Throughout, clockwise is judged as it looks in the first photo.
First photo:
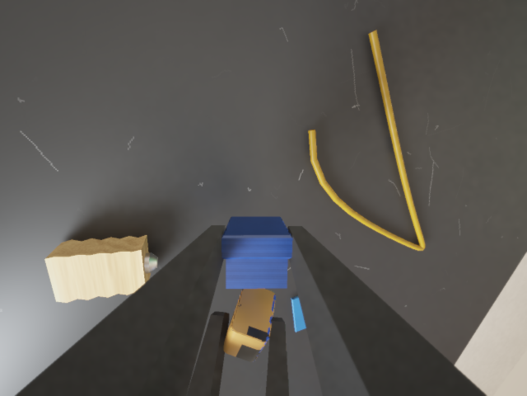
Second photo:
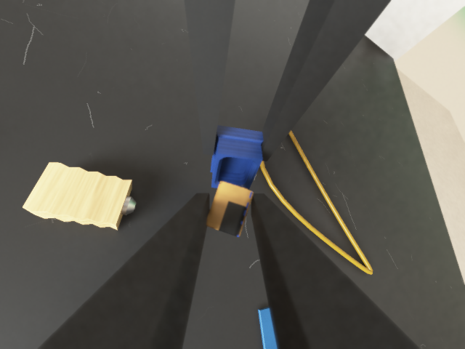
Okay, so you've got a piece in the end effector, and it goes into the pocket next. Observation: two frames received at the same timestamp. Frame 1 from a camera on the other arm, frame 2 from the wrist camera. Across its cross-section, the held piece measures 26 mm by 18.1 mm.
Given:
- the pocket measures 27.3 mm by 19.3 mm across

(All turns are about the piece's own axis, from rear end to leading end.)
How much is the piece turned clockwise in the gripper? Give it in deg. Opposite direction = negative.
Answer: 4
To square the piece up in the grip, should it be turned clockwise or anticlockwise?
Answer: Anticlockwise
